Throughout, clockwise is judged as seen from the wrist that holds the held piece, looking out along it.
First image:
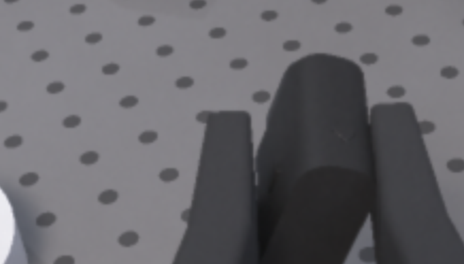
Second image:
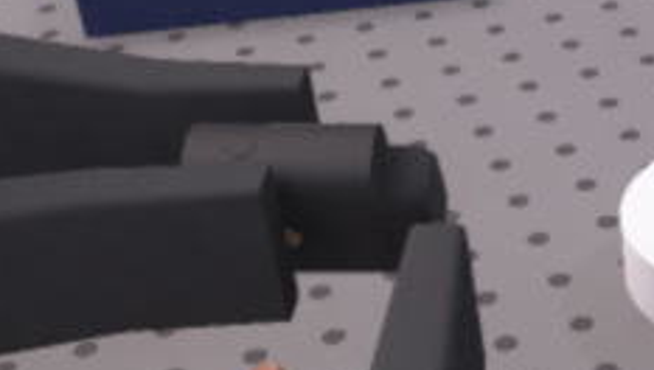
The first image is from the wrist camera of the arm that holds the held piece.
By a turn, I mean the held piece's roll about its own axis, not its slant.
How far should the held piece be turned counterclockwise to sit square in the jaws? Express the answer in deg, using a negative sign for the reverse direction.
20.2
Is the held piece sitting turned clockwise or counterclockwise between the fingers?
clockwise
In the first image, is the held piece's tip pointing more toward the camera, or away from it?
away
